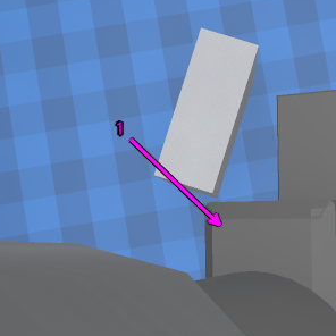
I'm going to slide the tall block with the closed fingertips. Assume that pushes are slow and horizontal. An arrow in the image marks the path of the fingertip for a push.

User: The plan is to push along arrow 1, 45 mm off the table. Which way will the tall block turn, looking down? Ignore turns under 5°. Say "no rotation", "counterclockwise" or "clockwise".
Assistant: counterclockwise
